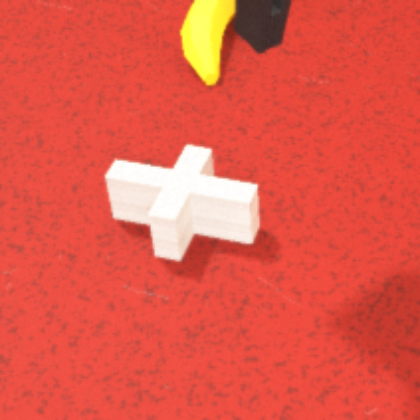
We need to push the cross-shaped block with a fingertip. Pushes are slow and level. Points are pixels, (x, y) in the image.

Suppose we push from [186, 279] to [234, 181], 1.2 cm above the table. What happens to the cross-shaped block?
It slides, and turns counterclockwise by about 50° (seen from above).
